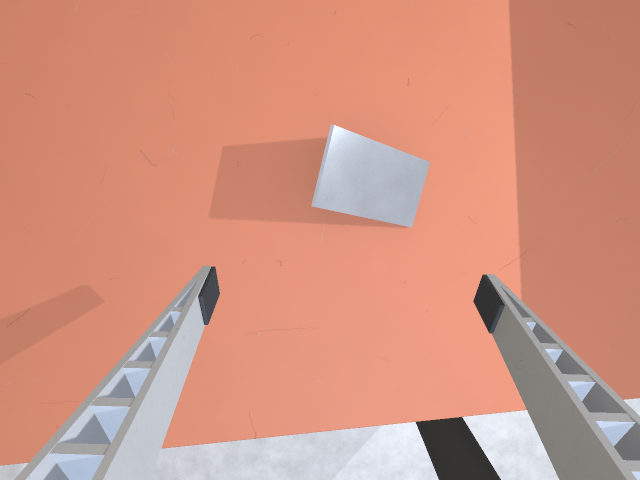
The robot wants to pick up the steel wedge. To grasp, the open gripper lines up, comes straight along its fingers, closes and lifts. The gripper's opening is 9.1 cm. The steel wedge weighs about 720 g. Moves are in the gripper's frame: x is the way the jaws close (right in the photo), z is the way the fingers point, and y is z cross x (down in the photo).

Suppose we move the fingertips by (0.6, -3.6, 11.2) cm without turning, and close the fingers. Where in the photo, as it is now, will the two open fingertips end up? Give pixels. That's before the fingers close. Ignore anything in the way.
(271, 103) and (433, 107)

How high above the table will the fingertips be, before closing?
4.7 cm

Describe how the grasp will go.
The fingers miss it, and close on air.

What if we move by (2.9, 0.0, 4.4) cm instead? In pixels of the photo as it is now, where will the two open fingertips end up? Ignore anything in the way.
(307, 220) and (507, 226)

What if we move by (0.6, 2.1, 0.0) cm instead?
(239, 324) and (476, 331)

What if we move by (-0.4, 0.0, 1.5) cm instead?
(217, 255) and (453, 262)

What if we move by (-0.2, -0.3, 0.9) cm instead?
(217, 258) and (464, 266)
